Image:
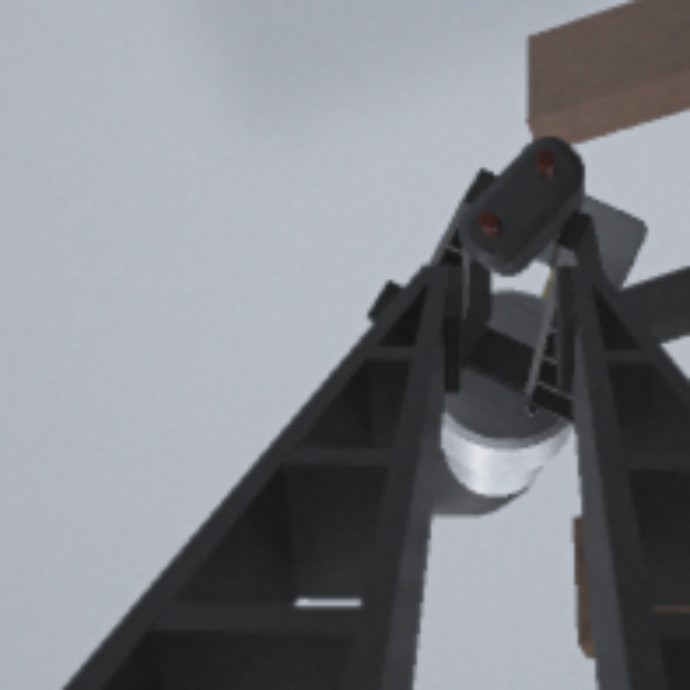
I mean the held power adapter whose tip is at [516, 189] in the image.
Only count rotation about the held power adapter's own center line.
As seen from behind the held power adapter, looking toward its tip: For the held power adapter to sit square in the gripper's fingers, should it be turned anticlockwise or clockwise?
Clockwise

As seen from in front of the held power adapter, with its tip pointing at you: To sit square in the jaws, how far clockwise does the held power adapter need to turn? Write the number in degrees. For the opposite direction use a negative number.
-18

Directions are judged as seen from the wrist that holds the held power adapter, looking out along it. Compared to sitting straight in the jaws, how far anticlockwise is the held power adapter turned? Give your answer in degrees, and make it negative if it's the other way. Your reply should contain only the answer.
18
